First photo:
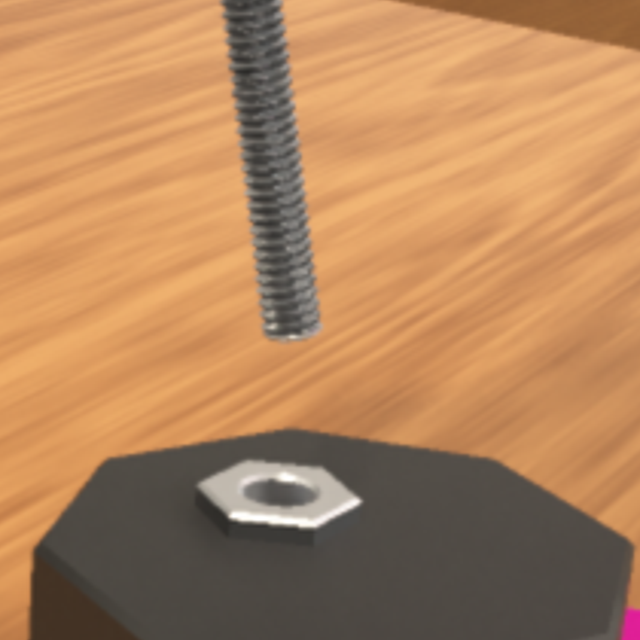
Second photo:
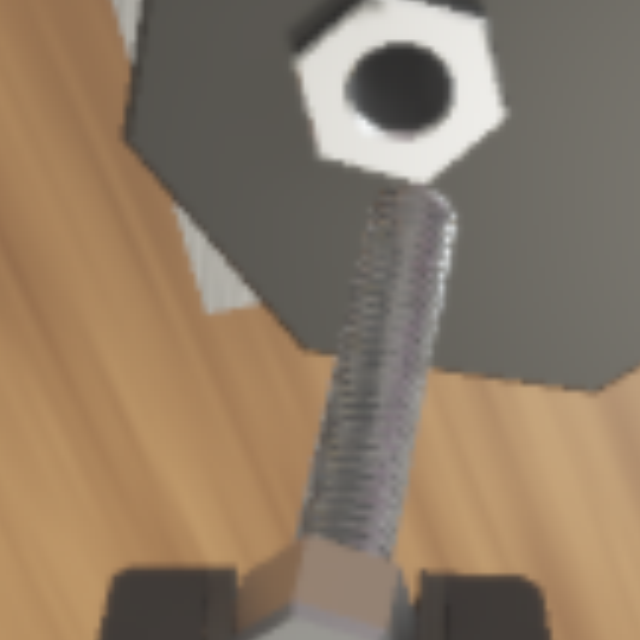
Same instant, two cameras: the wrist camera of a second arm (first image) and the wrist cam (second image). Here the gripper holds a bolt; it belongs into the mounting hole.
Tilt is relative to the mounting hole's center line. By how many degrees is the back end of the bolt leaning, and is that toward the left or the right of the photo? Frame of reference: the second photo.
8°, toward the left.

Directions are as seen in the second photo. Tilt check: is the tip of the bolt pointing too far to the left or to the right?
right

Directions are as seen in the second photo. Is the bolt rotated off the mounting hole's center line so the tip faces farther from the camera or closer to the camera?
closer

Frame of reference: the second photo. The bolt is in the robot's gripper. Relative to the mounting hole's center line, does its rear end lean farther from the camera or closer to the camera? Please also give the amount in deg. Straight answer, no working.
farther, 8 degrees
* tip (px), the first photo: [292, 332]
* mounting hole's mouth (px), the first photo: [279, 489]
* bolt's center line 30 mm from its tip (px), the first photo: [254, 25]
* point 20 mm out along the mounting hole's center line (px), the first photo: [295, 299]
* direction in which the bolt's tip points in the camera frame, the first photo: [0.09, 0.92, 0.37]
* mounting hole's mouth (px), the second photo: [400, 92]
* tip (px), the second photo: [413, 216]
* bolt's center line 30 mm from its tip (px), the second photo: [348, 527]
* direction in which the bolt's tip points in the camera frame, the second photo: [0.16, -0.56, 0.81]
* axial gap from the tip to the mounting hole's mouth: 16.9 mm
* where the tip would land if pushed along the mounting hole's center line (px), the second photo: [410, 99]
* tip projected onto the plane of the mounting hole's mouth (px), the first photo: [279, 493]
